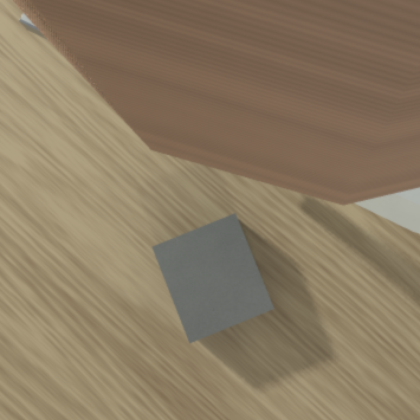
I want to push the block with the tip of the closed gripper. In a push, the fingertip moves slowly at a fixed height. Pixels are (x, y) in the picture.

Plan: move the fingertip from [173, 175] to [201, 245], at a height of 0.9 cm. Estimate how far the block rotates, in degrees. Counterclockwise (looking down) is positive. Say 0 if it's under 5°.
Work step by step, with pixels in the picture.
In the picture, it goes mostly down.
The center of mass is at [213, 277].
The push's line passes through the center of mass.
Pushing down, through the center of mass, slides it with almost no turn.
Answer: 0
